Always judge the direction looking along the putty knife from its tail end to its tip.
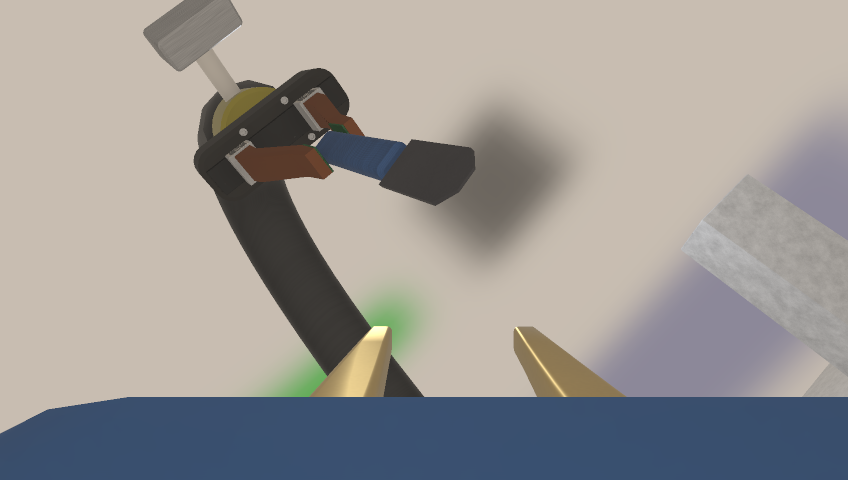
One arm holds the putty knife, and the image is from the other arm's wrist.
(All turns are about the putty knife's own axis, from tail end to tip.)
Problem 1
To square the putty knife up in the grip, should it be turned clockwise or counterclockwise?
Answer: counterclockwise
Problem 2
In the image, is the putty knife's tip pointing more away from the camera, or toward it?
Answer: toward
